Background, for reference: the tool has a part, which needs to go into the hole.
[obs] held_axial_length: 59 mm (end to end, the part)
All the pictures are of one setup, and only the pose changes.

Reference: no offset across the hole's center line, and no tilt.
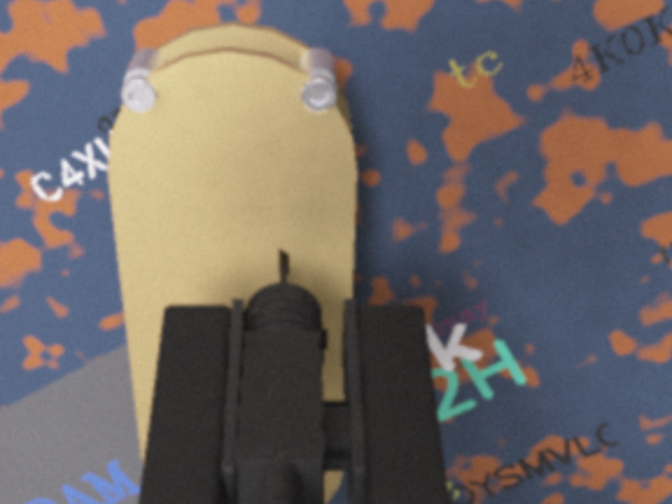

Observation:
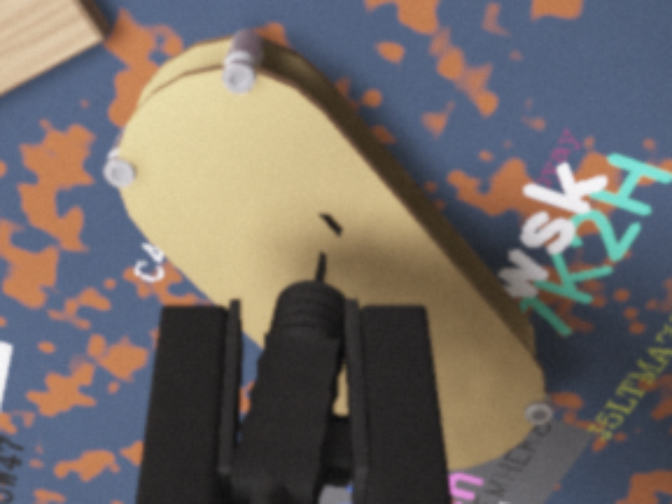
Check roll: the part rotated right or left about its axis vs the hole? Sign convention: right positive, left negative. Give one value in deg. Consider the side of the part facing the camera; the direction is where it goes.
+40
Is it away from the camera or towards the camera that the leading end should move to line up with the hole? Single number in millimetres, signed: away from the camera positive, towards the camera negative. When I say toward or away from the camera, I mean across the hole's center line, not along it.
-1
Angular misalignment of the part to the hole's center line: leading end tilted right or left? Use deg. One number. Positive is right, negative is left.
+5

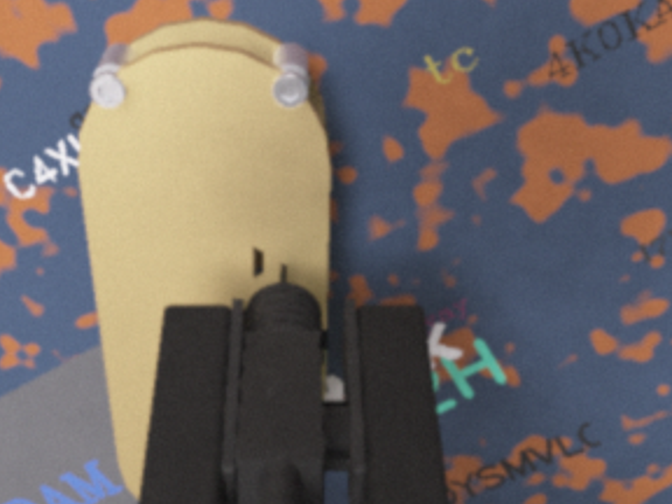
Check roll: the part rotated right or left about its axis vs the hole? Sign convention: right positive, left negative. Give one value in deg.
0
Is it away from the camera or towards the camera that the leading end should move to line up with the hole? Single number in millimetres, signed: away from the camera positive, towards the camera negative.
-1
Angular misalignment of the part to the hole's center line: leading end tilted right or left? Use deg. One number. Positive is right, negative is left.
0

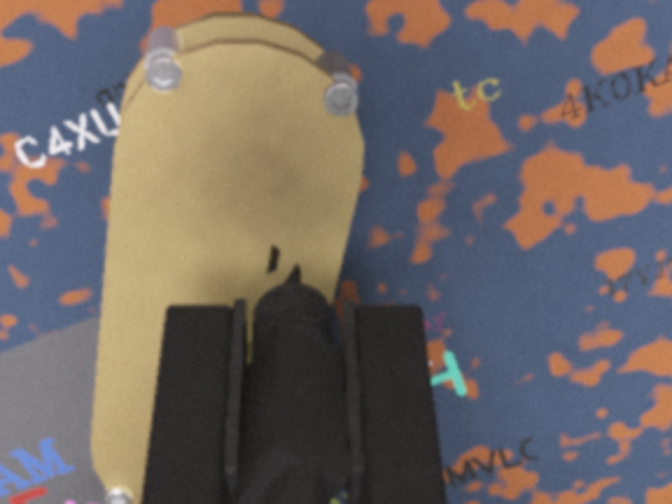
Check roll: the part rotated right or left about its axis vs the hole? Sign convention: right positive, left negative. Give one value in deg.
+18
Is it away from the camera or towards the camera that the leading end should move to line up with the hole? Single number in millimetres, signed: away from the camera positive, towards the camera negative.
0
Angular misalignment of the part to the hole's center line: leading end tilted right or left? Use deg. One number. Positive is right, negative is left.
+5

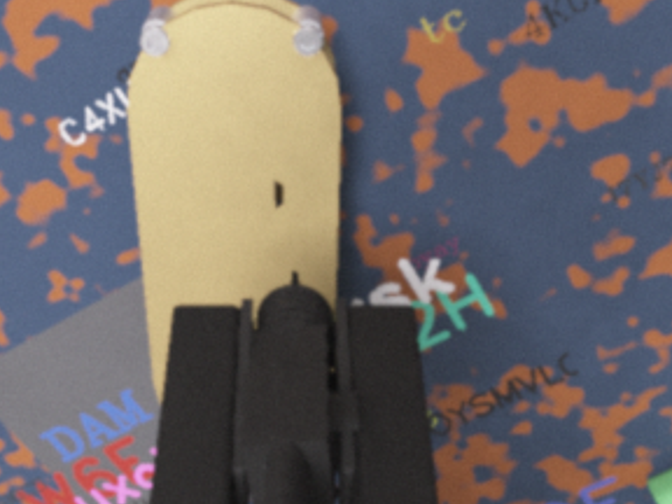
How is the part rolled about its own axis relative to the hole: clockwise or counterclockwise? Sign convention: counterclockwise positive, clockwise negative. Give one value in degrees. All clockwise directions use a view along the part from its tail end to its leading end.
+7
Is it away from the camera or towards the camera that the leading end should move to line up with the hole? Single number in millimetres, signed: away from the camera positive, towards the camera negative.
-1
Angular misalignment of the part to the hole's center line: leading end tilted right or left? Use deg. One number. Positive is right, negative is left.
+1

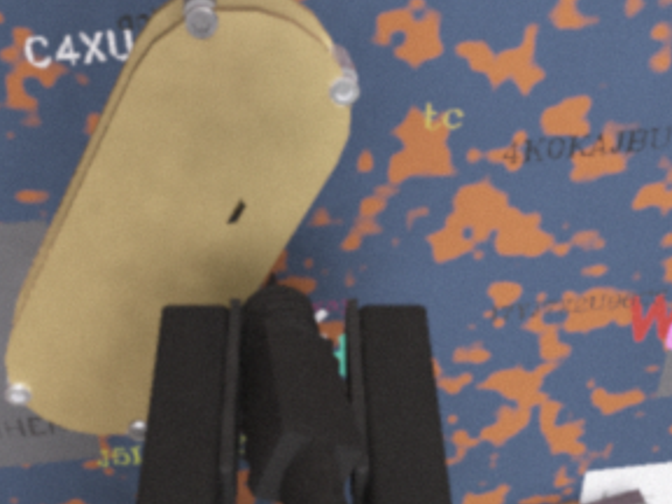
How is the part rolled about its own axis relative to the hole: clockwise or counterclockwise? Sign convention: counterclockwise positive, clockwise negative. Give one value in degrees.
+5
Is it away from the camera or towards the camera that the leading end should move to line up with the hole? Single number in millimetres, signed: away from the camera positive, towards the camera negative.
0
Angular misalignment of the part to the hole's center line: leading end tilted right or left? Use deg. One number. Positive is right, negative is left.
-1

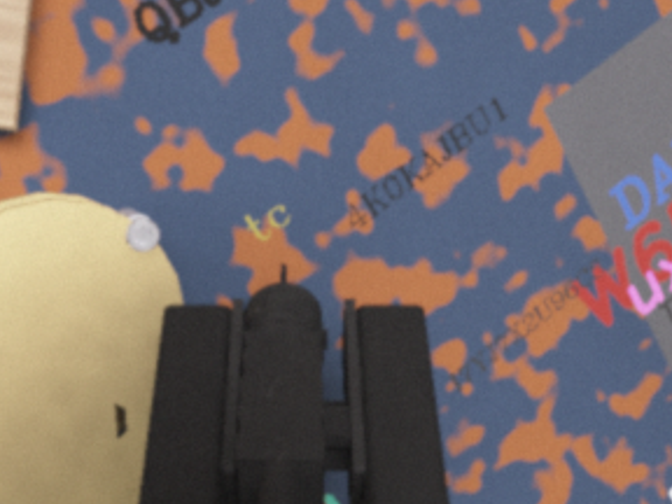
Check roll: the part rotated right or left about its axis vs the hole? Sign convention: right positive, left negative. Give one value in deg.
-2
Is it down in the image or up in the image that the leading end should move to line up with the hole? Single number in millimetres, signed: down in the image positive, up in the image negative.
+20
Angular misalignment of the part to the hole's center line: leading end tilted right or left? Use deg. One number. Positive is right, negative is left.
+19

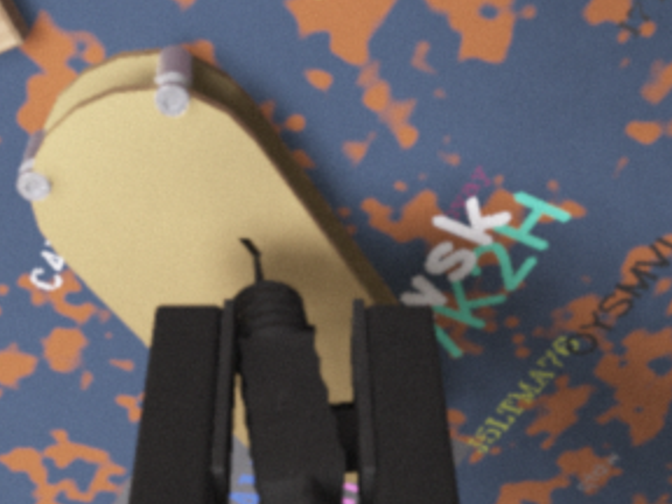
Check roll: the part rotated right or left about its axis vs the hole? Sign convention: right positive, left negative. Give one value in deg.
+32
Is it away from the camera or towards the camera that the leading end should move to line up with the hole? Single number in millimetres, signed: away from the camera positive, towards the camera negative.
+1
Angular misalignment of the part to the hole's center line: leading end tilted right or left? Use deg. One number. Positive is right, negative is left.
-5
